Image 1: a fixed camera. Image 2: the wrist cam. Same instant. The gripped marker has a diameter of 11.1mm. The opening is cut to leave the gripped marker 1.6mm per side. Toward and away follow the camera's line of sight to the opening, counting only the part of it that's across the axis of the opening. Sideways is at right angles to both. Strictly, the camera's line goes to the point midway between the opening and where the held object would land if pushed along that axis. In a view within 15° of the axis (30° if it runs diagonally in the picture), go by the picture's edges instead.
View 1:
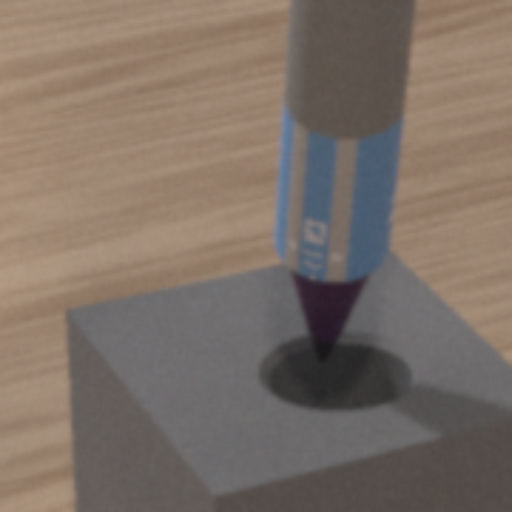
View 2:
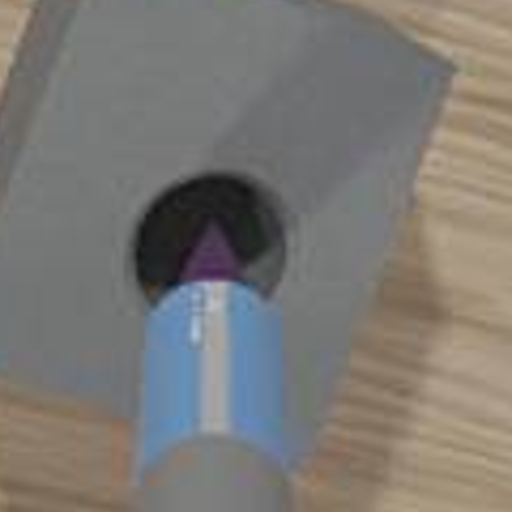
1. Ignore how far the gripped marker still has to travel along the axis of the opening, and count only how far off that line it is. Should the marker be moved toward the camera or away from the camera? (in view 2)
away from the camera

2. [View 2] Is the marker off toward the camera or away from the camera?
toward the camera

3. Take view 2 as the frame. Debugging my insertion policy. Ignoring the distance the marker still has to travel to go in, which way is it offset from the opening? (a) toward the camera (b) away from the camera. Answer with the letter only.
a

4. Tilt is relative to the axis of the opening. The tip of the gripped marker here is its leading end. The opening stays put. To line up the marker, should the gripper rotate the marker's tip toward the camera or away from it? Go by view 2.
Rotate the tip 8° away from the camera.

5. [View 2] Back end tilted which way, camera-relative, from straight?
Away from the camera.

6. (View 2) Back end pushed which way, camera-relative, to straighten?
Toward the camera.

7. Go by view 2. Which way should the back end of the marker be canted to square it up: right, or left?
It should be canted right.
